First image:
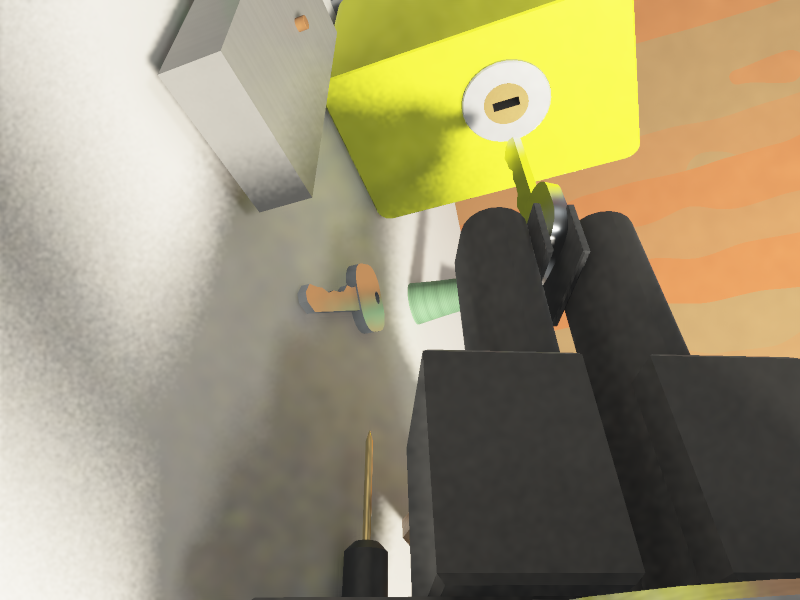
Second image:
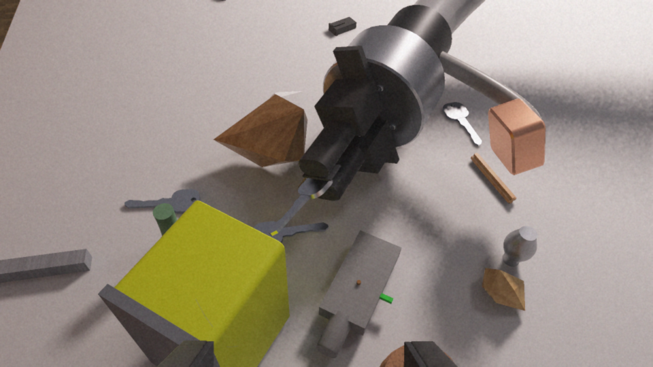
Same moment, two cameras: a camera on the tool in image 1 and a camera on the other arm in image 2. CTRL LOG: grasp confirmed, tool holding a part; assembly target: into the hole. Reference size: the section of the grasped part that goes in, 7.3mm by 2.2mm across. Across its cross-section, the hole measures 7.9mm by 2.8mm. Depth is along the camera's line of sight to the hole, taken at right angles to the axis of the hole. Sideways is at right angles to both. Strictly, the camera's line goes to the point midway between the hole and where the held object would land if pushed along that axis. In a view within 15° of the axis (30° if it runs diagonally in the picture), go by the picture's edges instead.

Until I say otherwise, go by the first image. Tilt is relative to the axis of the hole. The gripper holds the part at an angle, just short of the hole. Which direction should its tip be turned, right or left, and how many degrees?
Right, 3 degrees
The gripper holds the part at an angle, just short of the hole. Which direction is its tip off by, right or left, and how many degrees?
Left, 3 degrees
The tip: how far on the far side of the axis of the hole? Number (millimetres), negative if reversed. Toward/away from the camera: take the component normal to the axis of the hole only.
1.1
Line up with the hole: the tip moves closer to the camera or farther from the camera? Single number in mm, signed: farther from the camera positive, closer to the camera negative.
-1.1
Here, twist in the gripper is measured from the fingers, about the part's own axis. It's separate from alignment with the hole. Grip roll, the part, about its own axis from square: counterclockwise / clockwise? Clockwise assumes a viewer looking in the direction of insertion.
clockwise
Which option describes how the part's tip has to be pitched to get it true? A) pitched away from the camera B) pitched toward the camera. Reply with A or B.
B
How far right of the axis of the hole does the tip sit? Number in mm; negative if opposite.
-0.8
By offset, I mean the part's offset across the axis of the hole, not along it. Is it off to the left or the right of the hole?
left
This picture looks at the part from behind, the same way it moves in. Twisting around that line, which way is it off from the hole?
Counterclockwise.
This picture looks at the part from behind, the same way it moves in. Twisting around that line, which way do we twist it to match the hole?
Clockwise.
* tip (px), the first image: [510, 144]
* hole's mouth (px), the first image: [506, 104]
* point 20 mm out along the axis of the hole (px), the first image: [513, 142]
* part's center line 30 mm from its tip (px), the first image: [527, 201]
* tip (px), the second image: [270, 234]
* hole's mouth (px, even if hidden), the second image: [252, 258]
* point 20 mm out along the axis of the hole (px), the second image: [272, 233]
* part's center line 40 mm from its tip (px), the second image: [311, 189]
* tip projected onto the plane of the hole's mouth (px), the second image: [251, 258]
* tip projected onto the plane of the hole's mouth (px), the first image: [504, 108]
